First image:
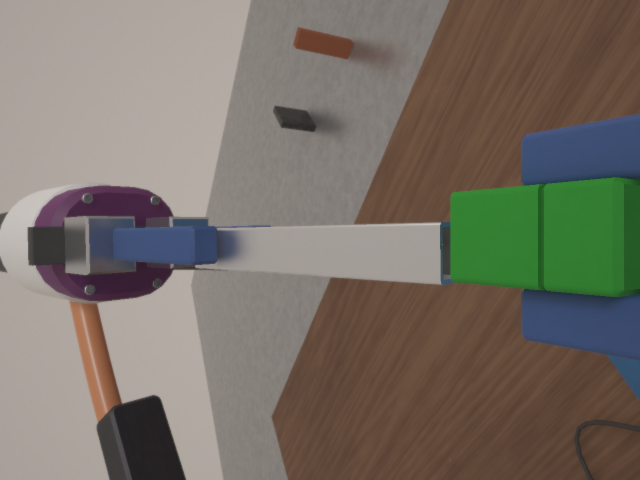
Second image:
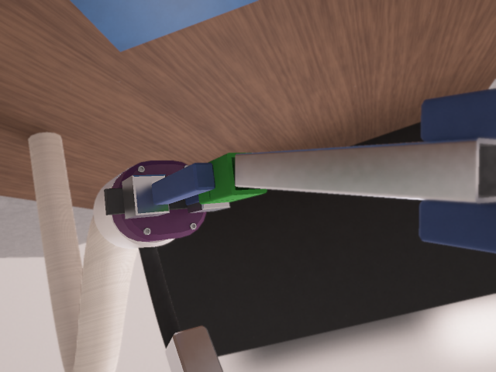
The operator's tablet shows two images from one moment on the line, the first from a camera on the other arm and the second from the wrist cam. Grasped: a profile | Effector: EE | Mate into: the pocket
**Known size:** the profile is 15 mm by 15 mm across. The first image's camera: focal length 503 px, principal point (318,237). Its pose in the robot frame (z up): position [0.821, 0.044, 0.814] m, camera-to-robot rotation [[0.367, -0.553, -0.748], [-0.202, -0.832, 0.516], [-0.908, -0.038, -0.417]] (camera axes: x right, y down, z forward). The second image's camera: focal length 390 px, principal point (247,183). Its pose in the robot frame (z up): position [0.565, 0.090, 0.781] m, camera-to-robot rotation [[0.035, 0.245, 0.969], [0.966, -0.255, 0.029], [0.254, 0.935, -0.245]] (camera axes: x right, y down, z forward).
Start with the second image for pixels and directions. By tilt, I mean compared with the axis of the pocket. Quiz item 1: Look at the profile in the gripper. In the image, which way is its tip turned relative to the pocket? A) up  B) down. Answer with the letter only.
A
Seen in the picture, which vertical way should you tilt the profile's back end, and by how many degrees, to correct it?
Up, 10.8°
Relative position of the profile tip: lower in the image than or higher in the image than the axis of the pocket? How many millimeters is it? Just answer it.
1.1 mm higher
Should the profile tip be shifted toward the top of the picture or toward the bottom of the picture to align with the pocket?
Down
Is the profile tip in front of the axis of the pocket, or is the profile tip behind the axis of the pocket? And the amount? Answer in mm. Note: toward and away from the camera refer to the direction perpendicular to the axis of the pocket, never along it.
3.6 mm in front
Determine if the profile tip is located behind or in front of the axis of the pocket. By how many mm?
3.6 mm in front
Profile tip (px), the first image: (455,252)
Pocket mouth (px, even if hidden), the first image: (479,237)
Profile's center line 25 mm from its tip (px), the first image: (374,250)
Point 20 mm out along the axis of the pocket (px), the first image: (416,237)
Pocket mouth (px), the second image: (247,173)
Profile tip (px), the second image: (248,170)
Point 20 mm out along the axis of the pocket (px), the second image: (272,164)
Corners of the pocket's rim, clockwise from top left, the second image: (231,157), (258,157), (263,188), (235,190)
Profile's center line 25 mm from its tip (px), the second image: (282,170)
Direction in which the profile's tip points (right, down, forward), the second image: [-0.55, -0.03, 0.83]
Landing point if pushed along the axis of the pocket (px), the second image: (240,173)
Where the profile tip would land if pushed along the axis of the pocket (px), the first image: (479,253)
